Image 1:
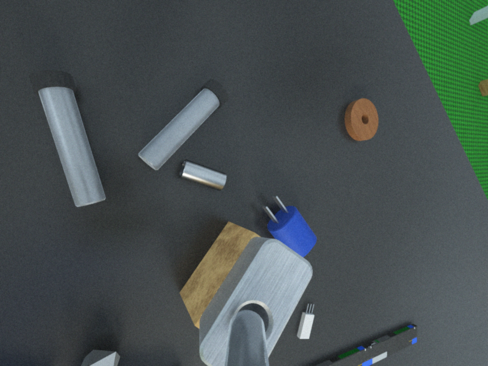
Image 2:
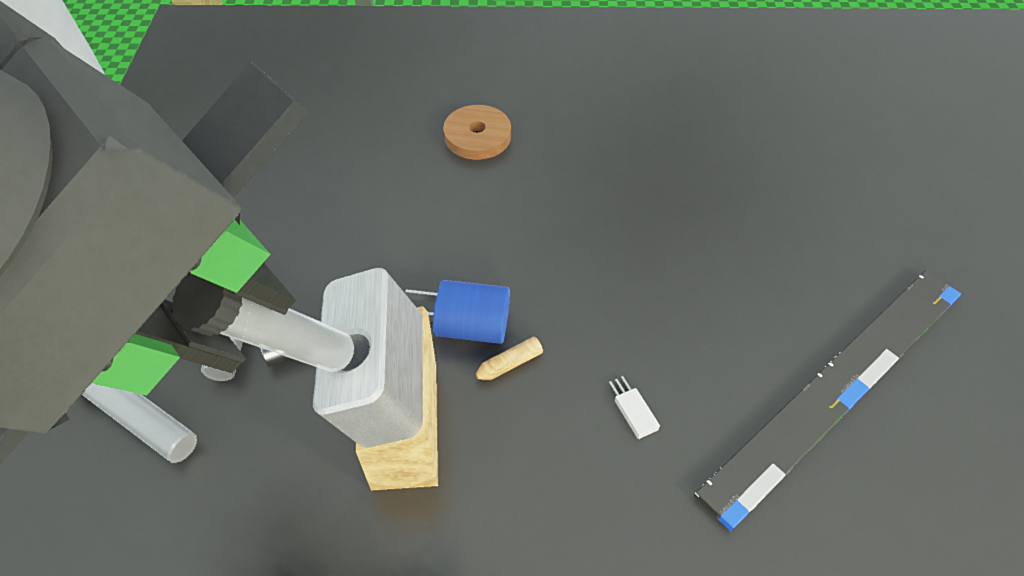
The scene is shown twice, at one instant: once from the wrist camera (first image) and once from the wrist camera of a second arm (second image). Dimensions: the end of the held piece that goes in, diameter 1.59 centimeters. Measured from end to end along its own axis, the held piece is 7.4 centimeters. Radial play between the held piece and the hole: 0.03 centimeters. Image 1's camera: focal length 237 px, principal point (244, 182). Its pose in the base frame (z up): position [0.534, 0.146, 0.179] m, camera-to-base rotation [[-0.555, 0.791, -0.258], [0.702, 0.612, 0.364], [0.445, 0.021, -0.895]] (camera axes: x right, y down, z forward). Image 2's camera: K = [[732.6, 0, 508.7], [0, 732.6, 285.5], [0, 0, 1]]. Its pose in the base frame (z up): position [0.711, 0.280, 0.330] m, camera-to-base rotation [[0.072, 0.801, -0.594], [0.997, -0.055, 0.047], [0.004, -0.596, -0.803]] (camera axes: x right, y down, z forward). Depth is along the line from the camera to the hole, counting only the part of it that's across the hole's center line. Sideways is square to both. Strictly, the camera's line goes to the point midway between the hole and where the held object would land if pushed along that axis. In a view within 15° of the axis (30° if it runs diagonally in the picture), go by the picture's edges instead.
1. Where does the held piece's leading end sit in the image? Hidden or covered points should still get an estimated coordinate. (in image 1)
(246, 326)

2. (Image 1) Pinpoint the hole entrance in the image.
(252, 323)

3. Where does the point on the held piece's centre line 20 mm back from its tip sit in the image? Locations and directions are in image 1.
(246, 358)

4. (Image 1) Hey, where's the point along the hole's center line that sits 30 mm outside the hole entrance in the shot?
(271, 356)

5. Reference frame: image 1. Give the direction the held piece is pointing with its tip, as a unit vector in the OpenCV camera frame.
[0.02, 0.01, 1.00]

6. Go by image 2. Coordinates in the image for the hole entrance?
(348, 349)

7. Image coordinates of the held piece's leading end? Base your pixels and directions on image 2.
(337, 352)

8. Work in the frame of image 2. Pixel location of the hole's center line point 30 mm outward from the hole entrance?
(307, 310)

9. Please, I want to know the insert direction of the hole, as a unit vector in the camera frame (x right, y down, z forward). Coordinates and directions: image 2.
[0.33, 0.54, 0.77]

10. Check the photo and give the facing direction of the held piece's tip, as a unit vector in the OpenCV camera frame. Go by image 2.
[0.36, 0.30, 0.88]

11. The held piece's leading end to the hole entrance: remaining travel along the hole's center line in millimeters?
3.3 mm

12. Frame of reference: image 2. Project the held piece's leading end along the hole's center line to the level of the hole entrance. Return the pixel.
(341, 356)

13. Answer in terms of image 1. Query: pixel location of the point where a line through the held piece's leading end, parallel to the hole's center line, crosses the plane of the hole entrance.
(245, 323)

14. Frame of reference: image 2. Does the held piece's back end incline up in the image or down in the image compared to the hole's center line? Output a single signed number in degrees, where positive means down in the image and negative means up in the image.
12.3

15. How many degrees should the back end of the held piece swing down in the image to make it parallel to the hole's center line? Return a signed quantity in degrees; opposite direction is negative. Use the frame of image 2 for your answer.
-12.3

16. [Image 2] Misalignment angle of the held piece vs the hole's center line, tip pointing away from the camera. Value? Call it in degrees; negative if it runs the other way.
9.1

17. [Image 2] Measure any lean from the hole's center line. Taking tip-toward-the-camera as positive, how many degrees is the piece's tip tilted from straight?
-9.1 degrees
